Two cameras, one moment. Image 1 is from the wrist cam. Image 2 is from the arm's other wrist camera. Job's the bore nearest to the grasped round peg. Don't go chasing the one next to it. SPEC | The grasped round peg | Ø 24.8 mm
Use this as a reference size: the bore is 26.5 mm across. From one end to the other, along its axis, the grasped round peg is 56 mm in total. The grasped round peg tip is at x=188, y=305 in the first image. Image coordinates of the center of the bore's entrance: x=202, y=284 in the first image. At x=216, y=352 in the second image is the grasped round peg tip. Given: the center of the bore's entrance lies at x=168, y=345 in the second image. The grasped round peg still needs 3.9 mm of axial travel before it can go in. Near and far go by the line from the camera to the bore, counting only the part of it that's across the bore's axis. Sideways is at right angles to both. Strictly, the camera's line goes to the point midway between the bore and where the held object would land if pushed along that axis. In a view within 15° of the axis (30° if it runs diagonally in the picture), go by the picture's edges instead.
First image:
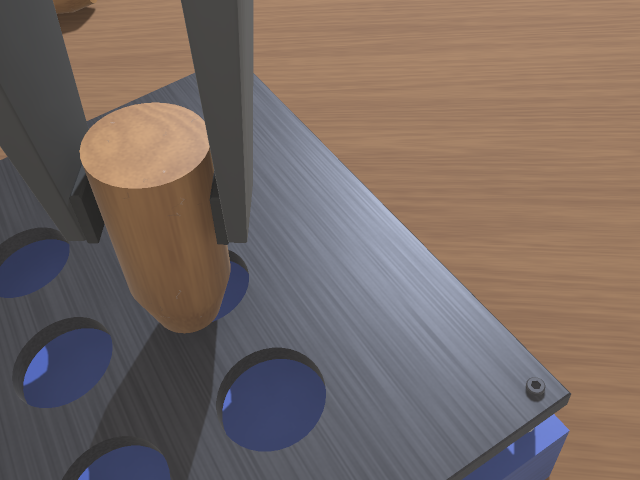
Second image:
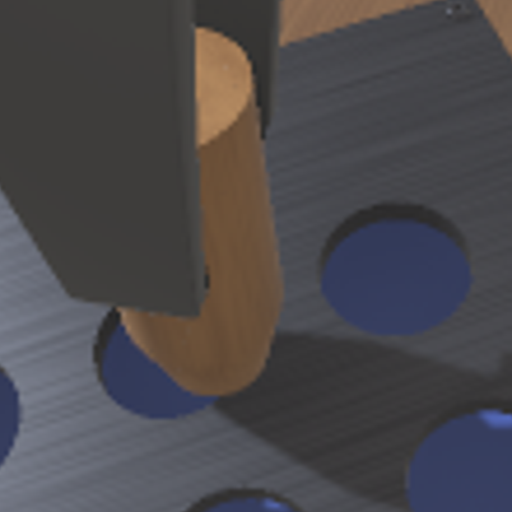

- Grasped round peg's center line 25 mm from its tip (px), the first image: x=172, y=245
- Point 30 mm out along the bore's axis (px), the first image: x=167, y=211
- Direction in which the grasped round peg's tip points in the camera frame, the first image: [-0.02, 0.64, 0.77]
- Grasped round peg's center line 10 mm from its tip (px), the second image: x=206, y=315
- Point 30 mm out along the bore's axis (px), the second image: x=123, y=251
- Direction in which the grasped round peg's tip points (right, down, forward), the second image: [-0.02, 0.64, 0.77]
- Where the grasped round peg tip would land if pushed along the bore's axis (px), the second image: x=220, y=362
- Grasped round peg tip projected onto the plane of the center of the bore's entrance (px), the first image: x=192, y=313

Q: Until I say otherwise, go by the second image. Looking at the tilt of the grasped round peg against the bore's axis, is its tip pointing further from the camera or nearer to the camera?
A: Nearer

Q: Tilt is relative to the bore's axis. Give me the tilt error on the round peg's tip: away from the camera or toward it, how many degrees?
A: Toward the camera, 6.7°

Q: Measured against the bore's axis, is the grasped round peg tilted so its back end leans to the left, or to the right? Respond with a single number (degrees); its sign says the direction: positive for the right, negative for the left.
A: 4.9

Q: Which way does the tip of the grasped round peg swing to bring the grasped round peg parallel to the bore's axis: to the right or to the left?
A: Right

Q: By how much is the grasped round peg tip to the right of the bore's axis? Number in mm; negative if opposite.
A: 6.6

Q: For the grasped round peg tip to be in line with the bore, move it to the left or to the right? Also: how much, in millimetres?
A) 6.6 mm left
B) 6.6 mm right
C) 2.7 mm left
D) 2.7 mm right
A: A

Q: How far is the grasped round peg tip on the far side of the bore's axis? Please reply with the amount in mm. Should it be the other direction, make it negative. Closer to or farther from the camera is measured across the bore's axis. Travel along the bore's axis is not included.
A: -7.0

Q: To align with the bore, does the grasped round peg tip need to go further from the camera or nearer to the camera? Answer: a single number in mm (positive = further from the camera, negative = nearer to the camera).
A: 7.0
